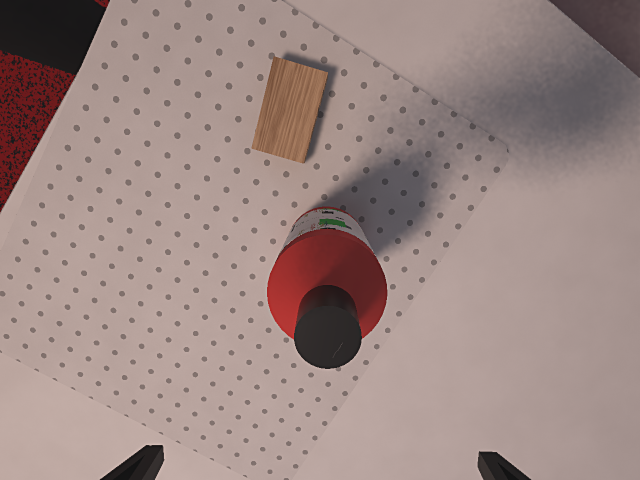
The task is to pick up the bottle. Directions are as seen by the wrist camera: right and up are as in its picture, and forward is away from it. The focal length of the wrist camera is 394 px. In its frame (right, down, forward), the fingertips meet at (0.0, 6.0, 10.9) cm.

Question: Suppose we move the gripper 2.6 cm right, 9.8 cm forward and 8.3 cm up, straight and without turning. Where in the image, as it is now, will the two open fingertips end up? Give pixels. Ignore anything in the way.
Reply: (287, 194) and (453, 196)

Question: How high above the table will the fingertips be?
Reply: 12.2 cm

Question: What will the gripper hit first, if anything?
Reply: Nothing
